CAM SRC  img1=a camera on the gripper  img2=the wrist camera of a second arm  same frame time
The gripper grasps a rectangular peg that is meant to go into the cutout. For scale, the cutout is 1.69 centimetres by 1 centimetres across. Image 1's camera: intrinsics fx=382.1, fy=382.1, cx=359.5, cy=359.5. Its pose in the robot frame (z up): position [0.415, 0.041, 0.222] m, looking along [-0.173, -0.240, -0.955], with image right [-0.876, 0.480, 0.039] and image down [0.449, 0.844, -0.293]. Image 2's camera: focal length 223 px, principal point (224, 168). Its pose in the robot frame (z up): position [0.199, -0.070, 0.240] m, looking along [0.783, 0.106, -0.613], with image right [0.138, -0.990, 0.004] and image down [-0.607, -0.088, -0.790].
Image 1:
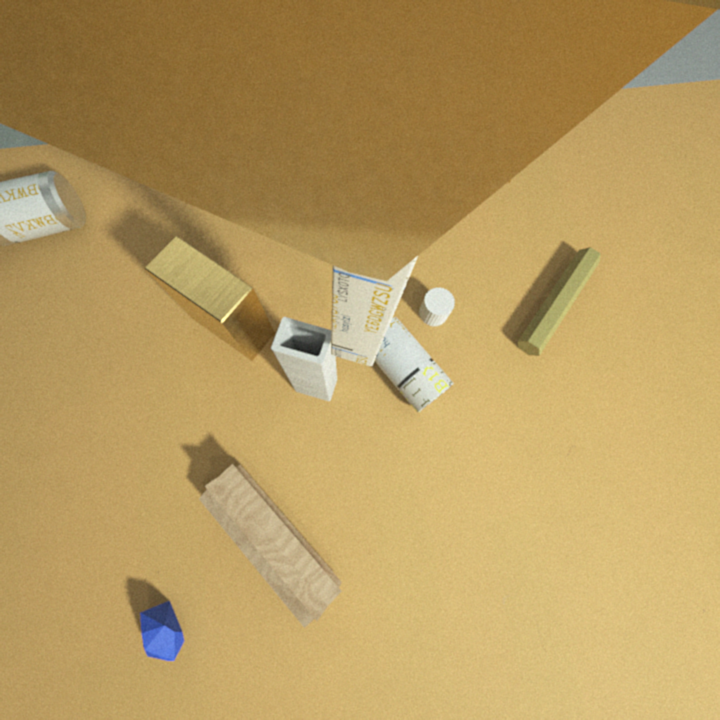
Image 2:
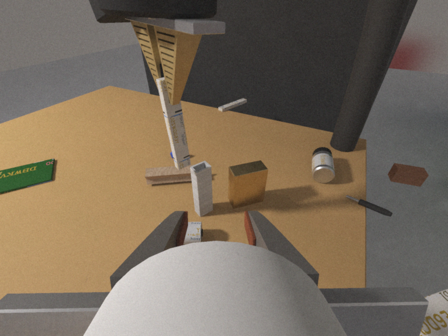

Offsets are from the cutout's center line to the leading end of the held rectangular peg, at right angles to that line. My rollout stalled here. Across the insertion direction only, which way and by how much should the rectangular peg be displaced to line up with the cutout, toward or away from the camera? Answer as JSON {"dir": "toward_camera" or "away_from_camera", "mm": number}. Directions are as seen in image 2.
{"dir": "away_from_camera", "mm": 9}

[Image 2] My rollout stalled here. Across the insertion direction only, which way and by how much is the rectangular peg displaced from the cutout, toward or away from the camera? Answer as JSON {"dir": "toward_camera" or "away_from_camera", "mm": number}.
{"dir": "toward_camera", "mm": 9}

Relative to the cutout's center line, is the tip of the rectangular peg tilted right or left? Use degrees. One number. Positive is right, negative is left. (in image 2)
2

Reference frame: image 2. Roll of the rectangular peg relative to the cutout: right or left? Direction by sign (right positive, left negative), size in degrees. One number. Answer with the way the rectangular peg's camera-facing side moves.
1

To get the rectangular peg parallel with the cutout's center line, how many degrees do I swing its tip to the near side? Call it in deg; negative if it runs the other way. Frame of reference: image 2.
1

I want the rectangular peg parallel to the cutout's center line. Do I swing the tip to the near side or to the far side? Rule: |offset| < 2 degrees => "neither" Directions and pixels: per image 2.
neither
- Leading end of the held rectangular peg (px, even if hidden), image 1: (354, 349)
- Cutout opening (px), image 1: (302, 340)
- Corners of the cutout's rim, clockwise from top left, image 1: (286, 323), (326, 334), (319, 357), (278, 345)
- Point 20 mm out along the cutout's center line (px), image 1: (296, 320)
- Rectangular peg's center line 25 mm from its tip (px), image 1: (359, 325)
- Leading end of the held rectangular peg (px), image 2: (183, 165)
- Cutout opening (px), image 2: (200, 166)
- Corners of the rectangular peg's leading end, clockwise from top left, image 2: (175, 166), (187, 161), (190, 164), (179, 170)
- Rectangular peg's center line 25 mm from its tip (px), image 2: (179, 147)
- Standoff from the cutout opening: 10 mm
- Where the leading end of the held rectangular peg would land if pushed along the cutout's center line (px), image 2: (184, 172)
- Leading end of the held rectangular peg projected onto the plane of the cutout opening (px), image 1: (353, 358)
